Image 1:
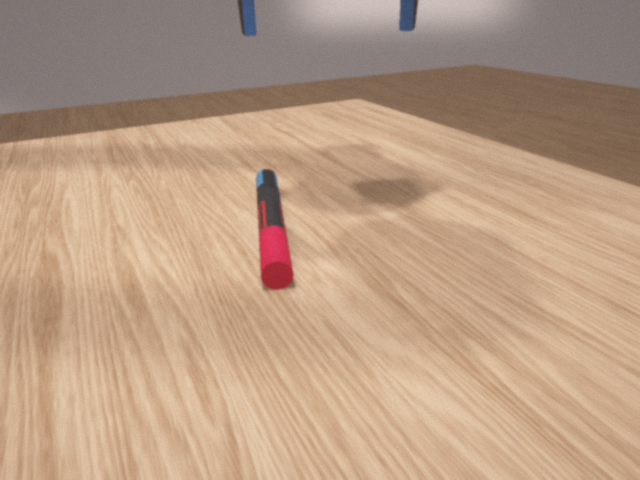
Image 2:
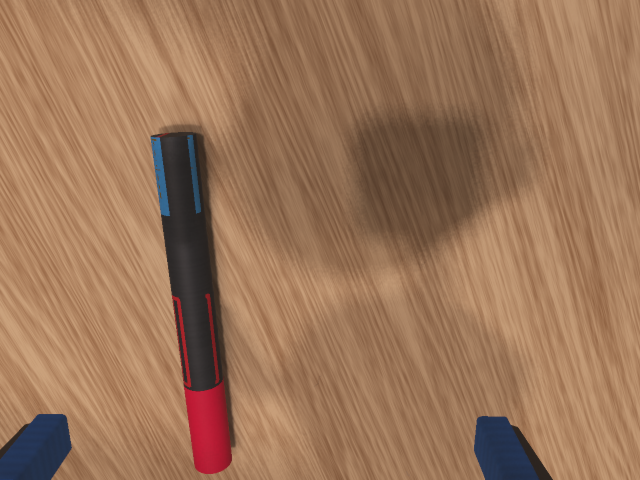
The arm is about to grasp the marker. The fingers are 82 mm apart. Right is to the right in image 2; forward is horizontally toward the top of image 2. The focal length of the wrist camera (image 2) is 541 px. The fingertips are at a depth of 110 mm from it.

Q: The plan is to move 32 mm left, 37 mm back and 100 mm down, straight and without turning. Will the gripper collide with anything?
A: No.

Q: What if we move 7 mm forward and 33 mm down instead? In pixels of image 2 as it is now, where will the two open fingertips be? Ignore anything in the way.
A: (124, 326) and (442, 327)

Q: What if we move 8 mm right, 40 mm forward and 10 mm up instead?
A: (56, 263) and (562, 264)
